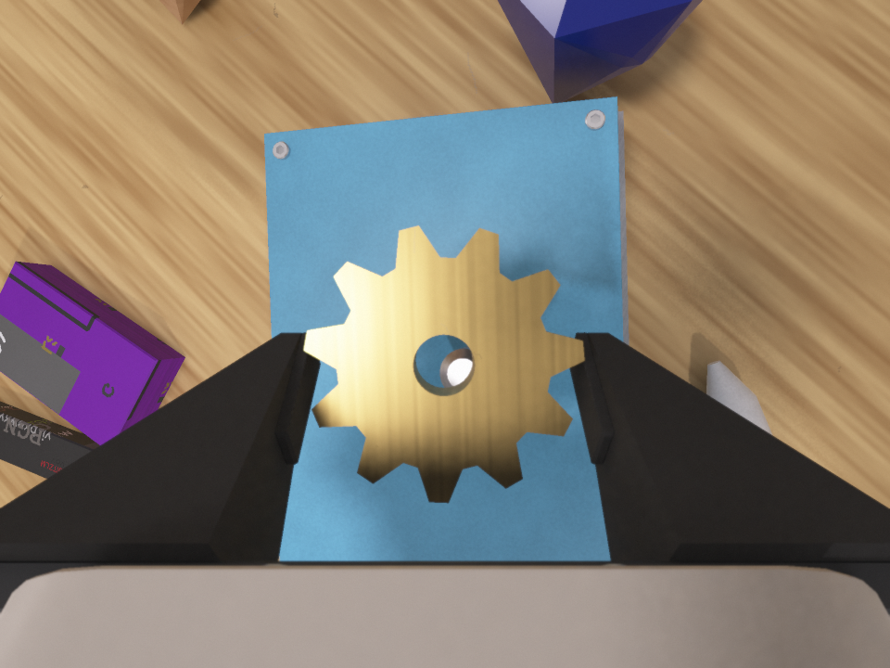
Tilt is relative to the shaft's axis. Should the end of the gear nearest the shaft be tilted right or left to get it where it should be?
right

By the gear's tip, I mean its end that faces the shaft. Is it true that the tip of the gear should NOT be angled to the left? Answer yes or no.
yes

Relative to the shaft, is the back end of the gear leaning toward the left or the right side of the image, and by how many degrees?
Toward the right side, 11 degrees

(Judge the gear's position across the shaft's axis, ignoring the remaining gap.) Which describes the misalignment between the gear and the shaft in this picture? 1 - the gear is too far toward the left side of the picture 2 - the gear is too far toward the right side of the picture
1

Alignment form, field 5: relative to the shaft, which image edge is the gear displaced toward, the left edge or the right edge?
Left edge

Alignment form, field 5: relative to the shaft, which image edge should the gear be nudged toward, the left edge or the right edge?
Right edge

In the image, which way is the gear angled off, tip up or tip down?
Tip up

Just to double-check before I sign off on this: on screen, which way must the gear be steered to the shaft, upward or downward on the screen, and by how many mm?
Downward, 3 mm

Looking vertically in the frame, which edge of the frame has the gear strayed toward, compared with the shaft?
The top edge
